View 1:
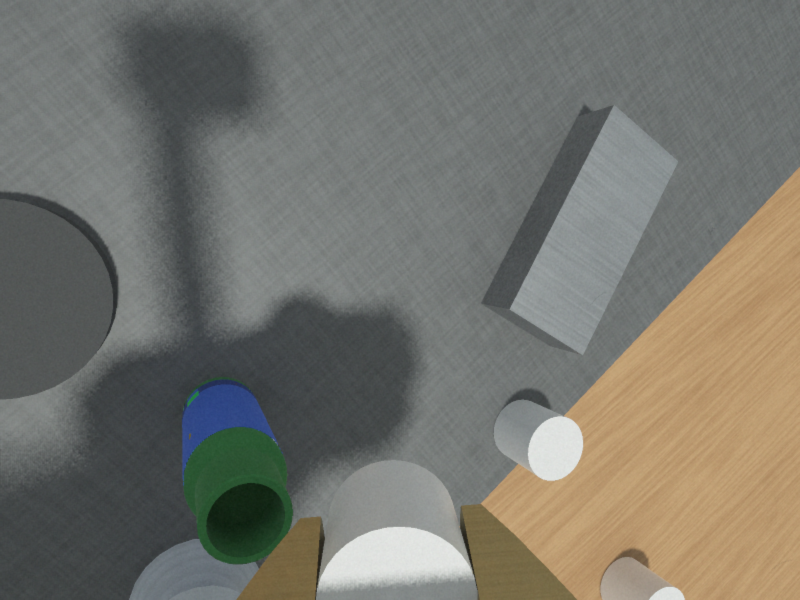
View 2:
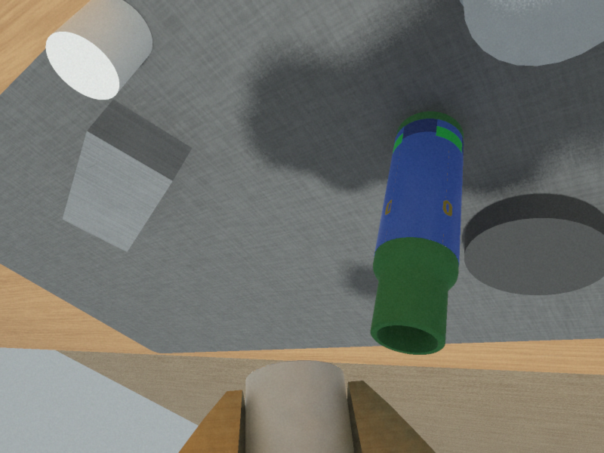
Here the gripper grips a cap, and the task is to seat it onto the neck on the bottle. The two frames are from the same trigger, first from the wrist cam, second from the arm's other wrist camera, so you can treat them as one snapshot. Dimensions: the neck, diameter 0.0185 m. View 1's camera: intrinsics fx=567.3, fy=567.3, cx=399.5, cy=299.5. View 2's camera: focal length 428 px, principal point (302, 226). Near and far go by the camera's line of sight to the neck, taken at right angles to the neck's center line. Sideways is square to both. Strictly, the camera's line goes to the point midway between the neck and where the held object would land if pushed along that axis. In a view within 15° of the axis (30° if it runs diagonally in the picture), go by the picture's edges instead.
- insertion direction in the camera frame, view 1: [-0.36, -0.09, 0.93]

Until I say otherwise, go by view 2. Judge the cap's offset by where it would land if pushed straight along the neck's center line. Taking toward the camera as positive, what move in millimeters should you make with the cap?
1 mm

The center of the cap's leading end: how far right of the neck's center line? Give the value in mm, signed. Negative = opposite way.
-25

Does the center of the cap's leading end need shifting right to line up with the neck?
yes
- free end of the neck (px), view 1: (246, 520)
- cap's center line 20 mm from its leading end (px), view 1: (396, 586)
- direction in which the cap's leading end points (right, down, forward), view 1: [-0.05, -0.12, 0.99]

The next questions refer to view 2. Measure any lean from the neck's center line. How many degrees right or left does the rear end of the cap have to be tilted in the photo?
18° left.
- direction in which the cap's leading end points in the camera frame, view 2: [-0.07, -0.79, 0.61]
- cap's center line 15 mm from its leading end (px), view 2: (299, 445)
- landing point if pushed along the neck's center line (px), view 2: (310, 319)
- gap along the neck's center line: 16 mm
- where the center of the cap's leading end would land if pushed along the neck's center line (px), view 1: (366, 486)
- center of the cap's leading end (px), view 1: (391, 519)
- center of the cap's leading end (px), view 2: (294, 377)
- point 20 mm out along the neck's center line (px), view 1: (259, 575)
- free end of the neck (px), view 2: (406, 339)
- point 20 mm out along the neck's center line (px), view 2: (397, 422)

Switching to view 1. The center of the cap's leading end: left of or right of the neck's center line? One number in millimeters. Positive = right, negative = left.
24
